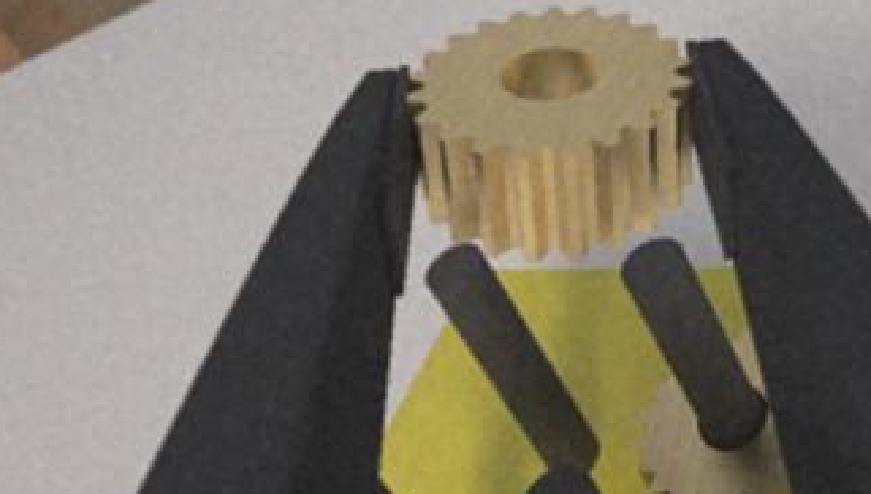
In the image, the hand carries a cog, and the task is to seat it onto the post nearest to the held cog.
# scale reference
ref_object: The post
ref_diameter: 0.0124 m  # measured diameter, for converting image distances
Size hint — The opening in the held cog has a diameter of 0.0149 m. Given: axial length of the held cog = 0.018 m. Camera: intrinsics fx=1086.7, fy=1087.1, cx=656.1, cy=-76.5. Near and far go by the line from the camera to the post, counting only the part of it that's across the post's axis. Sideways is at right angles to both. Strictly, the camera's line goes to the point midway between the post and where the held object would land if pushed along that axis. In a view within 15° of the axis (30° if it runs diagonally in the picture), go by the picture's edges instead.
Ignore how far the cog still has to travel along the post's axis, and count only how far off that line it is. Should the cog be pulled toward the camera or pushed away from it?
pushed
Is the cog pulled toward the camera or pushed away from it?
pulled
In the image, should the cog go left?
No
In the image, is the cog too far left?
Yes
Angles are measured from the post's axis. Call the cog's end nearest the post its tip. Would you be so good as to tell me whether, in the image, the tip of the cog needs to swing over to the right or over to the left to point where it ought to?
It needs to swing 20° over to the right.
